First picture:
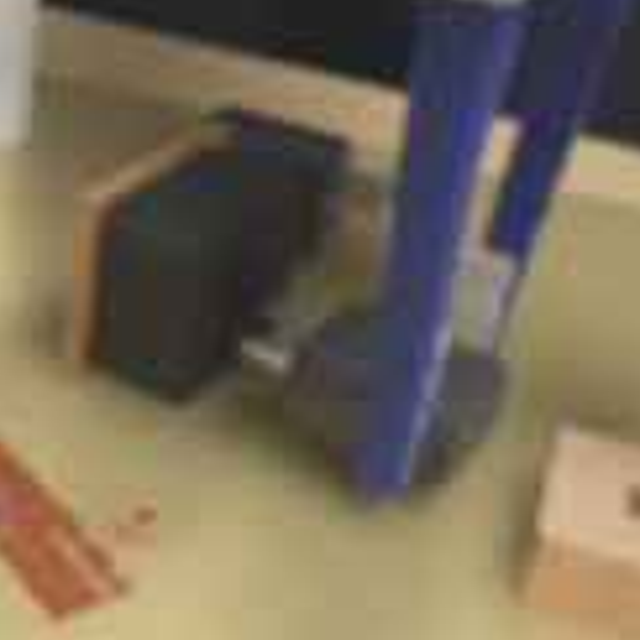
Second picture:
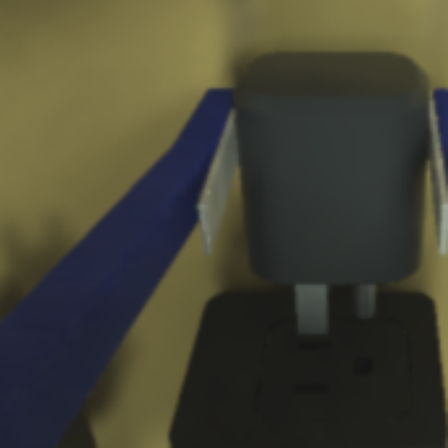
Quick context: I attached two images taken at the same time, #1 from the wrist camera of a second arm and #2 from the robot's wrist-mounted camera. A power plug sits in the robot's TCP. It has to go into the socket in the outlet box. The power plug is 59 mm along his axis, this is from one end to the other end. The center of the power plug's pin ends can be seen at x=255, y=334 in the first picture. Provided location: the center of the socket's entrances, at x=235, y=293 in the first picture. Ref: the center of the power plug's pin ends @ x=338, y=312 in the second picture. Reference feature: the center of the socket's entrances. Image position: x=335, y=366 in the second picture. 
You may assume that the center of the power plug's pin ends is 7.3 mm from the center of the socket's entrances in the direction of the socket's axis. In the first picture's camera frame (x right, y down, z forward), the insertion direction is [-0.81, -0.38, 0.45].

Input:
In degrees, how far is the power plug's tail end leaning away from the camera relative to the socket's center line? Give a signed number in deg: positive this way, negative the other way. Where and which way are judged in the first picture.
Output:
0
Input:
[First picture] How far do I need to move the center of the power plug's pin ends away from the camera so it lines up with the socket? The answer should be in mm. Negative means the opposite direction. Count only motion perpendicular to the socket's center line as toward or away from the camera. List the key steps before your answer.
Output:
The first picture: tip at x=255, y=334, socket at x=235, y=293
The second picture: tip at x=338, y=312, socket at x=335, y=366
Let g be the gap along the axis, d the offset away from the first picture's camera, and s the offset downward in the first picture
s ≈ 7.5 mm
In the first picture it looks 8.5 mm out along the axis: 0.93 g + 0.37 d = 8.5
In the second picture it looks 0.8 mm across the axis (right is positive): -0.8 d + 0.6 s = 0.8
Solving: g = 7.3 mm, d = 4.6 mm
Answer: -4.6
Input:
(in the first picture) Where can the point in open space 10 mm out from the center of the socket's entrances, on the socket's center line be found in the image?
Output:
x=271, y=308
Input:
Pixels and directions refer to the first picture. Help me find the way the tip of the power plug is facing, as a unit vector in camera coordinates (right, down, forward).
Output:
[-0.81, -0.38, 0.45]
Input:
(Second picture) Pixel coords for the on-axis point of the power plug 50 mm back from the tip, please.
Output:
x=333, y=114
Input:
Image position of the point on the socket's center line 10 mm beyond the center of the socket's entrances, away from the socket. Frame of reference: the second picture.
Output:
x=335, y=331
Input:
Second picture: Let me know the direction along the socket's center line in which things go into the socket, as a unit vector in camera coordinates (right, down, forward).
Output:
[-0.01, 0.88, 0.48]
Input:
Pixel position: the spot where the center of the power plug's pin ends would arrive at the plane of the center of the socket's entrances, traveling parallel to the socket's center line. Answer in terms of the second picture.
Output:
x=338, y=337
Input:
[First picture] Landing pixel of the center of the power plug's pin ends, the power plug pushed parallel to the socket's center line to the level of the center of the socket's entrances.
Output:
x=230, y=323
